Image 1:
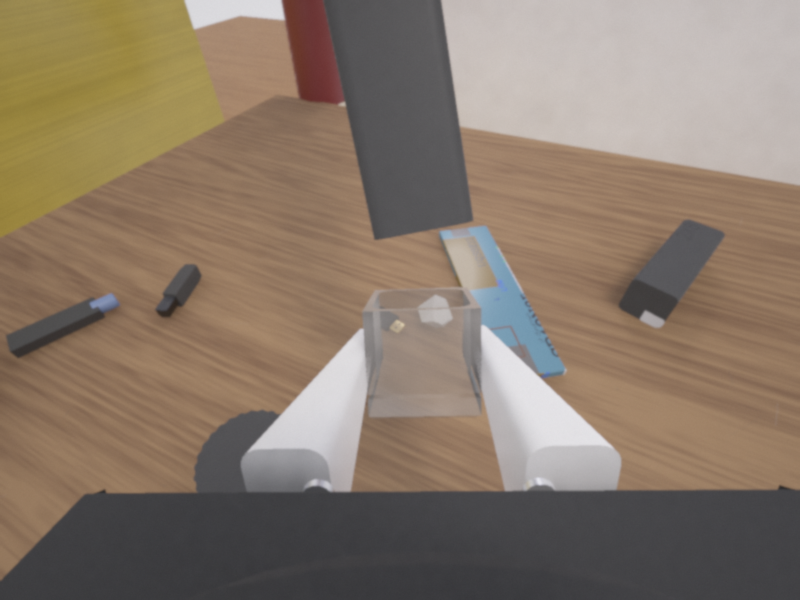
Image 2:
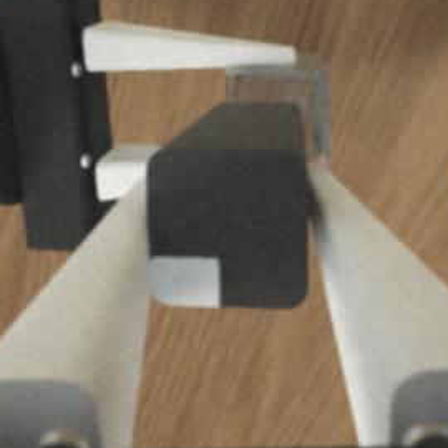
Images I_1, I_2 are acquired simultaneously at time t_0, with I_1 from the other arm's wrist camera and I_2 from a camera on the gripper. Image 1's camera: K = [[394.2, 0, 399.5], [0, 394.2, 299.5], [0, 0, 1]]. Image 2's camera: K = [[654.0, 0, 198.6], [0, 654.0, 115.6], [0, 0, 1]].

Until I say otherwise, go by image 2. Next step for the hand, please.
Swing the grasped insert's tail end 3° to the right and 9° away from the viewer, pivoting on its tip. Move the grasped insert 7.5 mm to the right. Then push it straight in.
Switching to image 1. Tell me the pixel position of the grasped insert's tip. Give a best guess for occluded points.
(423, 226)
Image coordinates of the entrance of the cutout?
(420, 297)
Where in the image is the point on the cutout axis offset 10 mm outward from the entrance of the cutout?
(419, 266)
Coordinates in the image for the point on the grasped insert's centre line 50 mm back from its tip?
(388, 31)
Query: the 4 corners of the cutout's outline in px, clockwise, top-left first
(380, 291), (461, 288), (472, 306), (370, 309)
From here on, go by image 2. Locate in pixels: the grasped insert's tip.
(256, 147)
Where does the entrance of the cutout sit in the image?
(277, 122)
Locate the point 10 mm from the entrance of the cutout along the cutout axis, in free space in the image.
(279, 130)
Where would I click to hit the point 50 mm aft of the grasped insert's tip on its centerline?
(243, 182)
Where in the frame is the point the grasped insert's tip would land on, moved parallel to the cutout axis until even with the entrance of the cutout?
(255, 126)
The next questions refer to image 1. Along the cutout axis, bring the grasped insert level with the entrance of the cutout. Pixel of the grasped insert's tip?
(425, 302)
